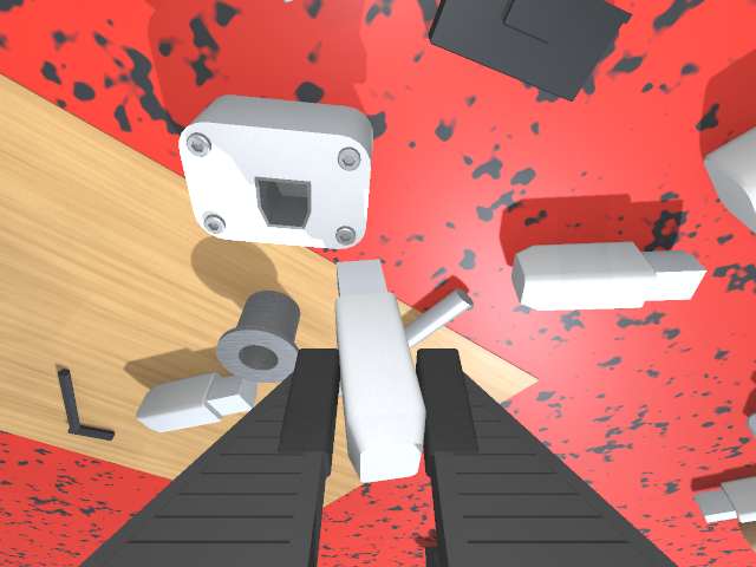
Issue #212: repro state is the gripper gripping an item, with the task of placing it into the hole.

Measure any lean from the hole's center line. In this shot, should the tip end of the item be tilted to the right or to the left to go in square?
It should be tilted to the right.

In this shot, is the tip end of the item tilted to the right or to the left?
It's tilted to the left.

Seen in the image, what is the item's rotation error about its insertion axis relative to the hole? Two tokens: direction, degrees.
anticlockwise 3

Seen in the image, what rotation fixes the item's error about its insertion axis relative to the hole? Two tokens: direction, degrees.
clockwise 3

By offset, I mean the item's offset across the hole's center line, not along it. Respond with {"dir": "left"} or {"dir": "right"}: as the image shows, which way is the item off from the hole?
{"dir": "right"}

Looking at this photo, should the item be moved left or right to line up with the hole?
It should be moved left.

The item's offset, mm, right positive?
24.3 mm

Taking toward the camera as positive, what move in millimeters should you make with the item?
16.0 mm

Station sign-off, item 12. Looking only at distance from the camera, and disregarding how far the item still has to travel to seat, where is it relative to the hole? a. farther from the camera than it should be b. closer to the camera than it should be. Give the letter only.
a

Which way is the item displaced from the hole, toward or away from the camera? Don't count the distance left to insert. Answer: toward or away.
away
